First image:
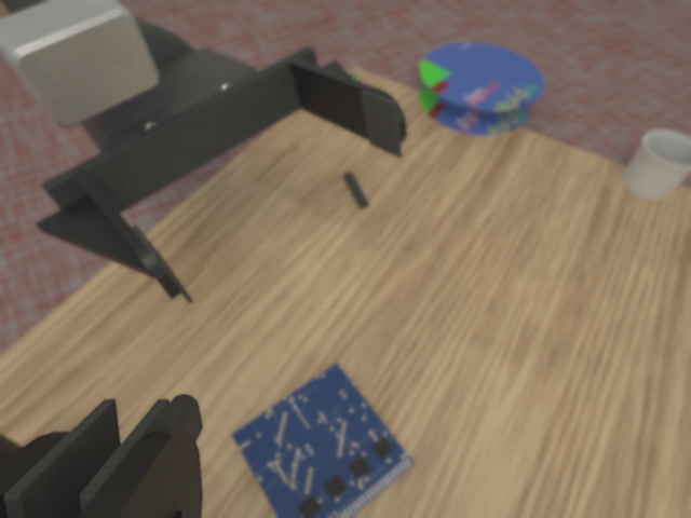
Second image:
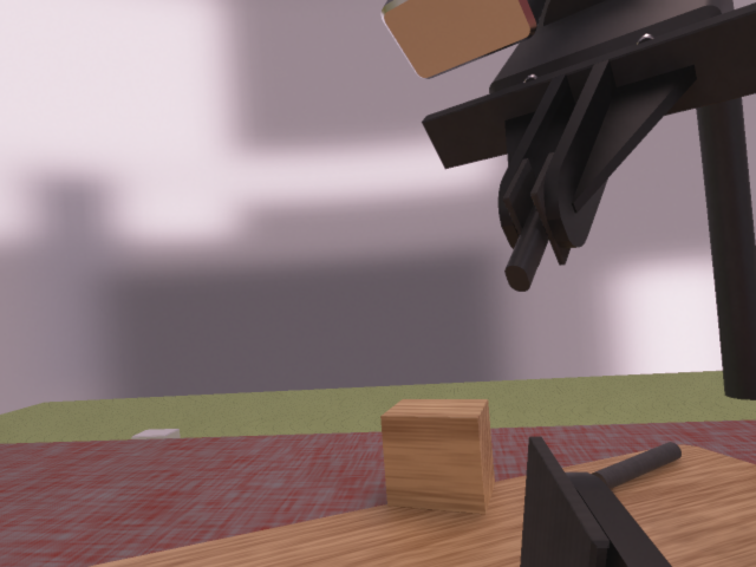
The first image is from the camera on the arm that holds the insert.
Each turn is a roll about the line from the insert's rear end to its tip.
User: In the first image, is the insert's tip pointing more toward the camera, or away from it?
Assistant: away
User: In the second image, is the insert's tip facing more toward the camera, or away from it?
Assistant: toward
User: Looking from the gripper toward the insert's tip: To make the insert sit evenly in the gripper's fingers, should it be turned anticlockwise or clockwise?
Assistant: clockwise
